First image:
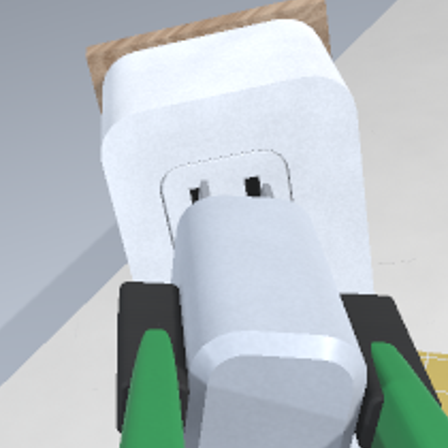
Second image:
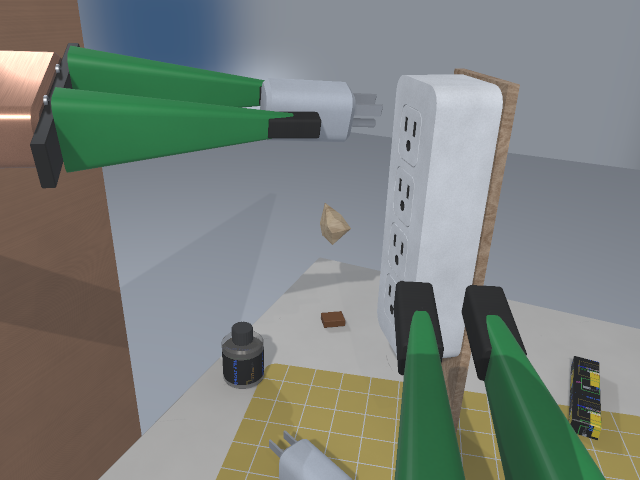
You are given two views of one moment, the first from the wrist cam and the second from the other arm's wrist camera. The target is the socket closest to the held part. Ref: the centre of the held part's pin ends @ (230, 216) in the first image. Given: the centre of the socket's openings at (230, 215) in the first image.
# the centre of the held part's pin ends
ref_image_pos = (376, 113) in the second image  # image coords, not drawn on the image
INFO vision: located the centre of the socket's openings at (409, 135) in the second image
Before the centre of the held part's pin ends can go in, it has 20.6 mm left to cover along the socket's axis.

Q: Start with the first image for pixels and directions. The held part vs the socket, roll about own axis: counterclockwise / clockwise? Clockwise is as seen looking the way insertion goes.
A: Clockwise
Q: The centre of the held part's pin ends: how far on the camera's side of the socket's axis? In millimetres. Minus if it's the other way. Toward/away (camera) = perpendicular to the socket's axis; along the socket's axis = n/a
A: 12.9
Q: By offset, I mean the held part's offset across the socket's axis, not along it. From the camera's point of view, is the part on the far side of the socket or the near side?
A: The near side
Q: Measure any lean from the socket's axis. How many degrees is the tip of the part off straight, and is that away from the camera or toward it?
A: 3°, away from the camera
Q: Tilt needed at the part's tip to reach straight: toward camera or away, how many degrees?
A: Toward, 3°
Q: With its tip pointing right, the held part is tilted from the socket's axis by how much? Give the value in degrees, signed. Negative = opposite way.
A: 0
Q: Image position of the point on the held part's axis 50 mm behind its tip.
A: (261, 365)
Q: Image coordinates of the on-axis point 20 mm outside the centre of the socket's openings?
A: (240, 263)
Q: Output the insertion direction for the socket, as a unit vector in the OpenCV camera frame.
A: [0.07, -0.53, 0.85]
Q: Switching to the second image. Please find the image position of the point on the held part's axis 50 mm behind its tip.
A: (288, 110)
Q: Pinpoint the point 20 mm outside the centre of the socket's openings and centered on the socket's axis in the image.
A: (376, 136)
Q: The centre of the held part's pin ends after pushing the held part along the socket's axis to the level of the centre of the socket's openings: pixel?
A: (411, 112)
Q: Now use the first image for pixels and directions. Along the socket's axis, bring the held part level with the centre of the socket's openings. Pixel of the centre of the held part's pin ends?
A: (220, 169)
